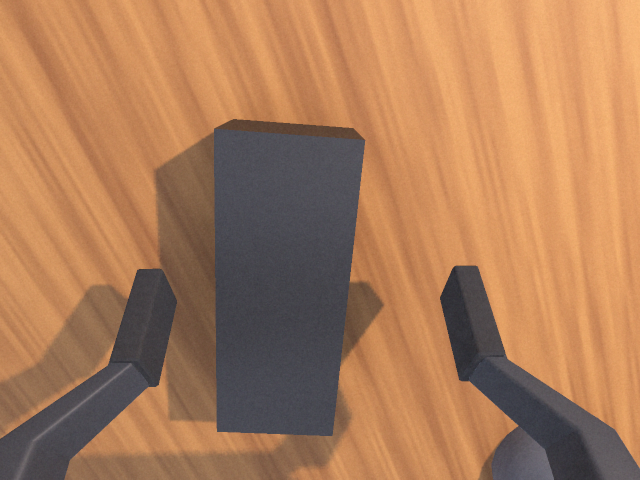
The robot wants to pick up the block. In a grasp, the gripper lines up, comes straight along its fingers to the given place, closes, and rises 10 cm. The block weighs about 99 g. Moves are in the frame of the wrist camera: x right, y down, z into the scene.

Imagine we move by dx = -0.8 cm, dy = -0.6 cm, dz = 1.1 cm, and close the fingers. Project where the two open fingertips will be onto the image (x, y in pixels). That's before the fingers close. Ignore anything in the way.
(156, 260) and (408, 258)

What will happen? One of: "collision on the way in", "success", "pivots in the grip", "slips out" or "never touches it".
success
